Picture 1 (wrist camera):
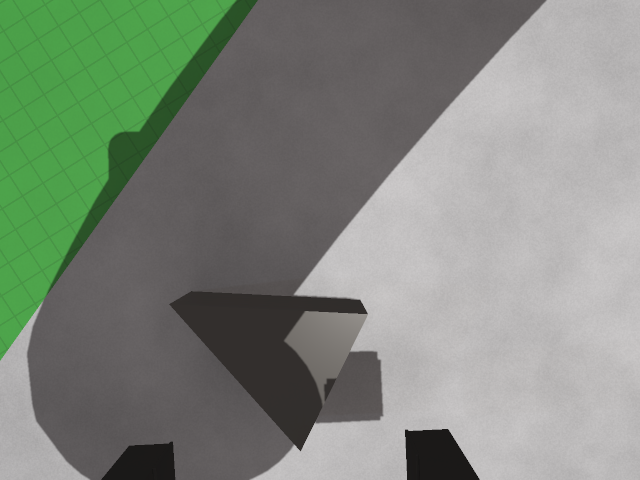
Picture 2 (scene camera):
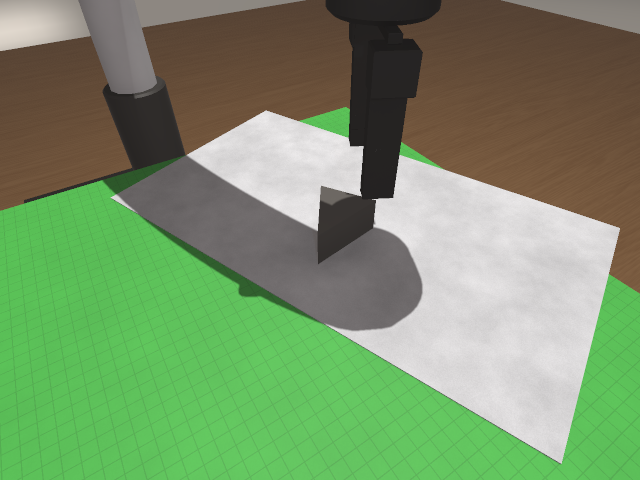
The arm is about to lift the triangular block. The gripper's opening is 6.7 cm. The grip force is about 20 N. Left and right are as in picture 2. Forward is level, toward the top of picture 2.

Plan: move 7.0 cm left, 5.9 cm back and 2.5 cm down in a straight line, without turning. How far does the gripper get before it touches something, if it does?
All the way
